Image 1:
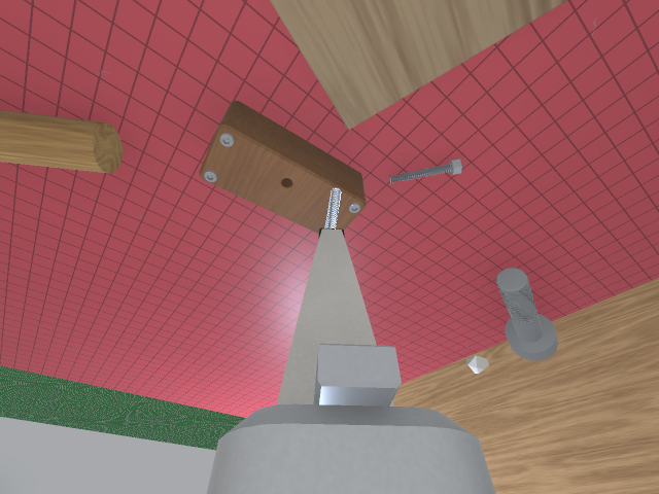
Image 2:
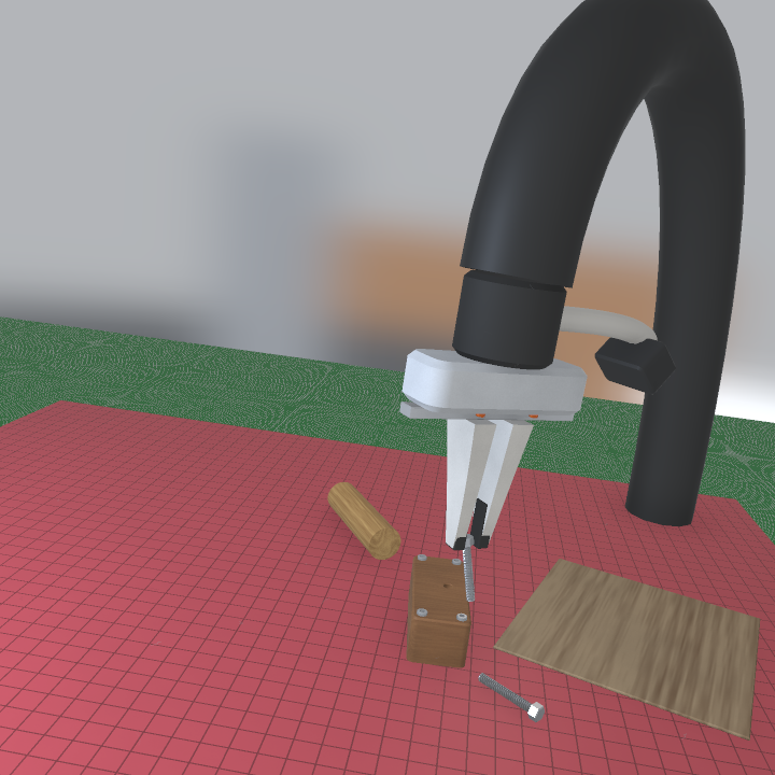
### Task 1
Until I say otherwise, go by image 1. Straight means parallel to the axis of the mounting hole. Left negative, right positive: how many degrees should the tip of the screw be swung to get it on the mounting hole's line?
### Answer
-7°
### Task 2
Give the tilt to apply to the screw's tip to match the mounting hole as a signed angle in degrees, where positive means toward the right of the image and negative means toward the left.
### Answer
-7°
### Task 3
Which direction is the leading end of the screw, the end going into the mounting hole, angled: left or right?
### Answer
right
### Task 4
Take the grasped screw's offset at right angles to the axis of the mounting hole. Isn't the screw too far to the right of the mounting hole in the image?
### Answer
Yes
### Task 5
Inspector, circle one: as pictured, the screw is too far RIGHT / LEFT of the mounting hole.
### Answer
Right
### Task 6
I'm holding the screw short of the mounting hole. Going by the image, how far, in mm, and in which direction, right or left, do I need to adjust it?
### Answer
24 mm, left
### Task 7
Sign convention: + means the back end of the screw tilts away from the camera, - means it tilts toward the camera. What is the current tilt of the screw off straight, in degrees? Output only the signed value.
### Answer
+10
